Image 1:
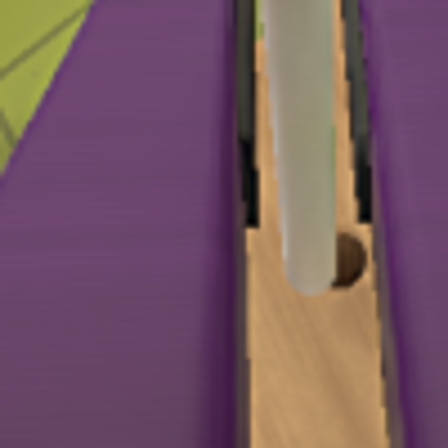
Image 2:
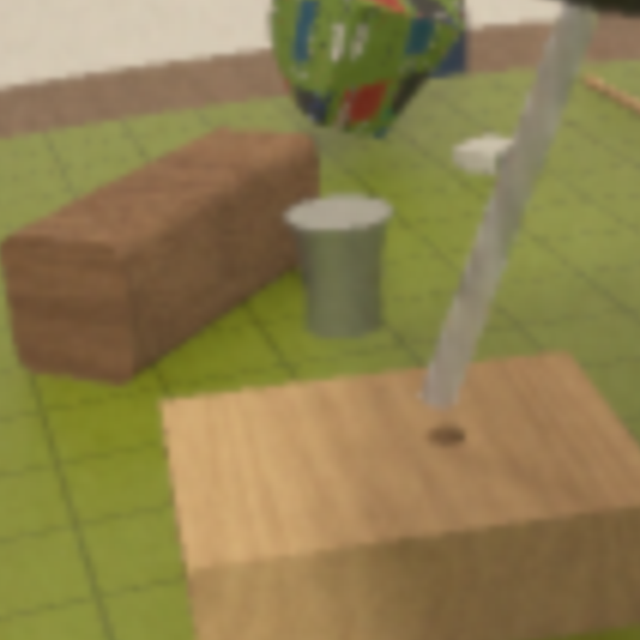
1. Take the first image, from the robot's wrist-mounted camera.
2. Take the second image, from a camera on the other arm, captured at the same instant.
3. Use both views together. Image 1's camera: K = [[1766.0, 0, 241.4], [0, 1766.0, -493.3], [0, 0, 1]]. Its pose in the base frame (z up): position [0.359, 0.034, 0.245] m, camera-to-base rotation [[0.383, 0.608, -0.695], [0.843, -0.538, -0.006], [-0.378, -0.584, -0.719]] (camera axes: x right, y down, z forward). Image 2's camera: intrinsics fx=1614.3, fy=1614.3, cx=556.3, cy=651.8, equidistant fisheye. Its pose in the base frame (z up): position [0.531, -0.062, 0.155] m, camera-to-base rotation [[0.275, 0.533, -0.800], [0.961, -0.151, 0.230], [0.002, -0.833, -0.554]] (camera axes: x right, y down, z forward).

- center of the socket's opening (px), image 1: (340, 259)
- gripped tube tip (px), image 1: (310, 267)
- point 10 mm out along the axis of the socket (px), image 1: (312, 236)
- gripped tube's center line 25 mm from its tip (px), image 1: (307, 196)
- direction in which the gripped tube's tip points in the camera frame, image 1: [0.05, 0.64, 0.77]
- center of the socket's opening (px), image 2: (446, 435)
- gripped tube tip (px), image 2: (437, 399)
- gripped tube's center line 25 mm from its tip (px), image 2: (480, 279)
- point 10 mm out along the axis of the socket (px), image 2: (445, 386)
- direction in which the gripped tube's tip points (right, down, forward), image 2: [-0.34, 0.77, 0.55]
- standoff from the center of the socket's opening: 9 mm
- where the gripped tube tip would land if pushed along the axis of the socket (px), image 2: (438, 442)
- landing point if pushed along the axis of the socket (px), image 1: (334, 286)

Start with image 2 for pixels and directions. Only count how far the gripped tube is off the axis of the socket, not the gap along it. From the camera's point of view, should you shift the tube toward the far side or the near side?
The far side

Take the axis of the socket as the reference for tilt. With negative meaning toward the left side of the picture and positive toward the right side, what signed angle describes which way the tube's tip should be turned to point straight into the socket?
+19°

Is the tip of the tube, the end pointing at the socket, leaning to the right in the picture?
No

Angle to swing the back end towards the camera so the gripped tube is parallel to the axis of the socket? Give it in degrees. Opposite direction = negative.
-4
